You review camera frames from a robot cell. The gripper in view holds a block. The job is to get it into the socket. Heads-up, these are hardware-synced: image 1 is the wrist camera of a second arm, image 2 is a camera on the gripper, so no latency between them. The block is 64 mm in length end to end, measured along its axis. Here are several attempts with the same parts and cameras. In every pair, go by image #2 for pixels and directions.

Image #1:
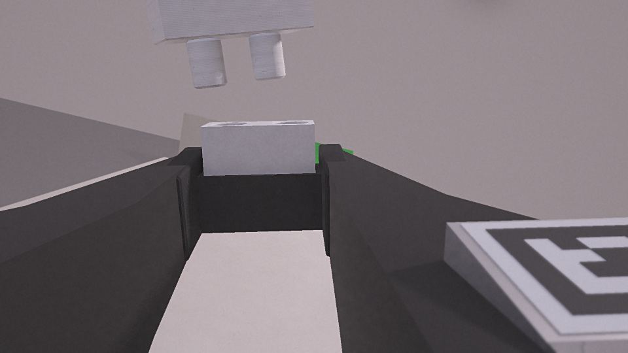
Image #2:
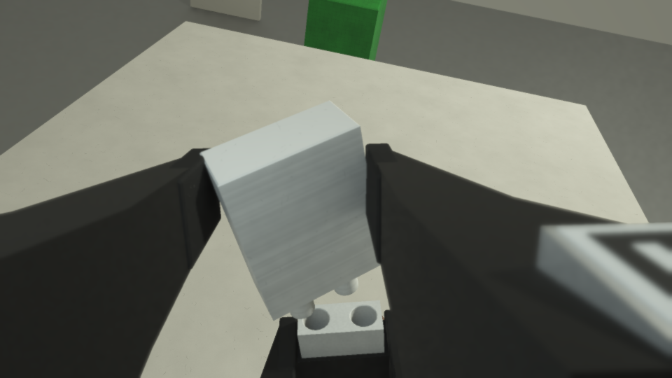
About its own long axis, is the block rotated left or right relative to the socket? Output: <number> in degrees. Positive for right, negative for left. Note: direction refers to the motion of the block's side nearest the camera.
25
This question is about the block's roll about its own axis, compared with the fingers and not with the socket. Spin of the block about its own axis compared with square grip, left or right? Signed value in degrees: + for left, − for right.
-26
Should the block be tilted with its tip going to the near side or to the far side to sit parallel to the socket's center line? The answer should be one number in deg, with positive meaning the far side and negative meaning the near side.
-3
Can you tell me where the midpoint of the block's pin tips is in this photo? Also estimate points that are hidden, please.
[324, 297]
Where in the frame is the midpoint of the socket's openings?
[339, 317]

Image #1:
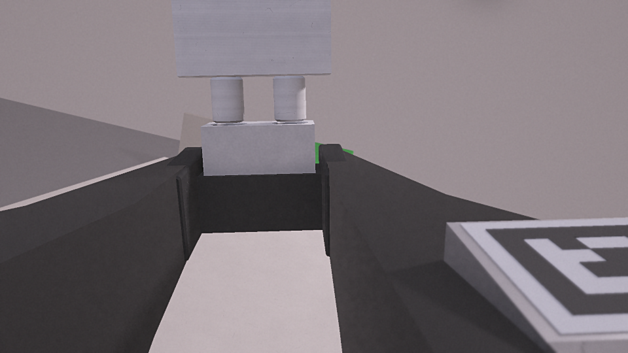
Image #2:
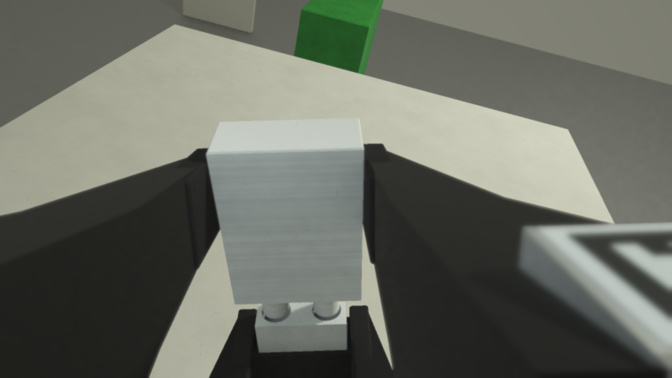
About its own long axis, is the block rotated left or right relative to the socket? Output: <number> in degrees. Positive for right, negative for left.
0
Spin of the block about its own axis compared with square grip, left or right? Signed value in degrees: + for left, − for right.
0
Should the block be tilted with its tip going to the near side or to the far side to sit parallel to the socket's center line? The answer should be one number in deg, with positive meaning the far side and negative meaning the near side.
0
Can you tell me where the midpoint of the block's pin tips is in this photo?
[301, 309]
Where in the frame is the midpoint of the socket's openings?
[301, 310]

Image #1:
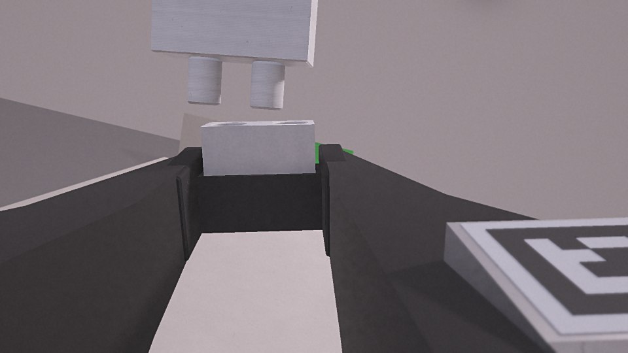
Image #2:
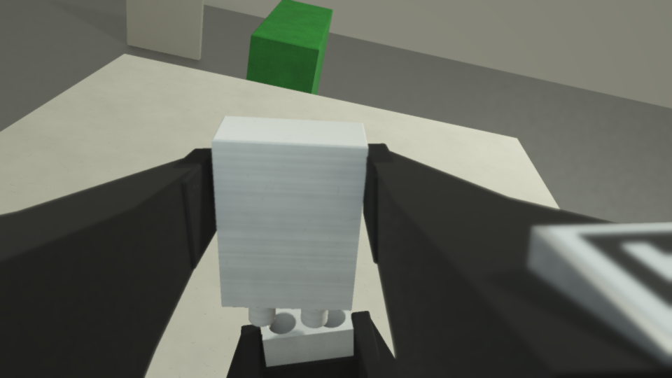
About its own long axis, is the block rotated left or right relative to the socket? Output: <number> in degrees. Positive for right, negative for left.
-6
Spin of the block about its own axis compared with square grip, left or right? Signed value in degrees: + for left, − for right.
0
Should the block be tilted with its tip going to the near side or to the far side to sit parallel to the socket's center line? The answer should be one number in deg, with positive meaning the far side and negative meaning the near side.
3
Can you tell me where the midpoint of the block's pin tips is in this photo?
[288, 319]
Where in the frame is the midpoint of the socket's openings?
[306, 319]

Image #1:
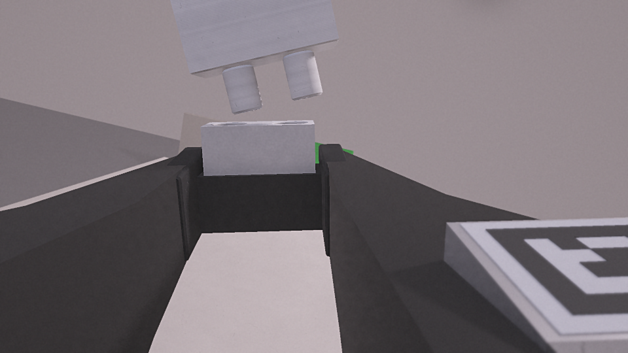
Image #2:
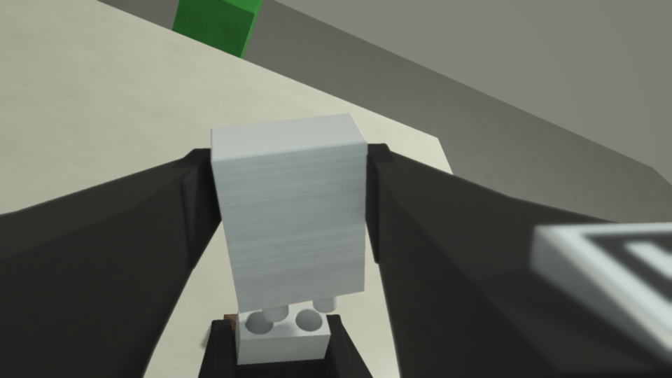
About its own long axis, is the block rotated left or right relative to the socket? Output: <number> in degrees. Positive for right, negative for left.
0
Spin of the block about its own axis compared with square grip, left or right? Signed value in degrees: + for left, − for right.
-11
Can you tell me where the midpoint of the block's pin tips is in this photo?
[301, 309]
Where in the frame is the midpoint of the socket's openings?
[284, 321]

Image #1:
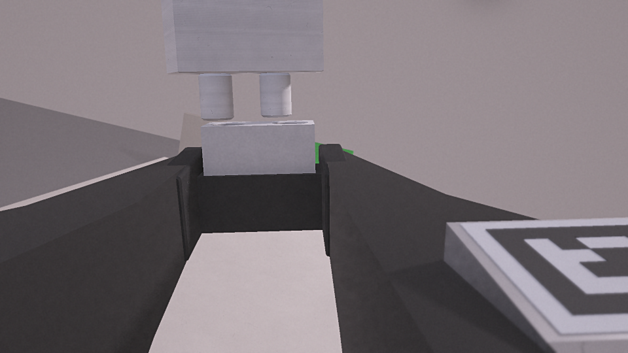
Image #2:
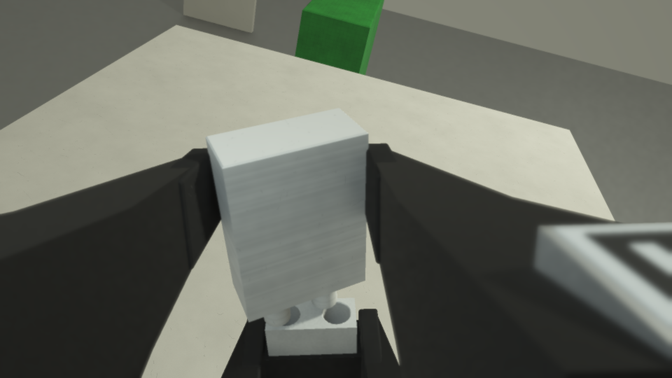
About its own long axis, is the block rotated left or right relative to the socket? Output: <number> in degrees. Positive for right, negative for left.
24
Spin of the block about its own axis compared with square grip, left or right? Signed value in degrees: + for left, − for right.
-24
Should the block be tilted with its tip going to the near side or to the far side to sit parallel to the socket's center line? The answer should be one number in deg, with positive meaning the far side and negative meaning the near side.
0
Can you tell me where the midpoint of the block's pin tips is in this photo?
[301, 309]
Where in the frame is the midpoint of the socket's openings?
[311, 313]
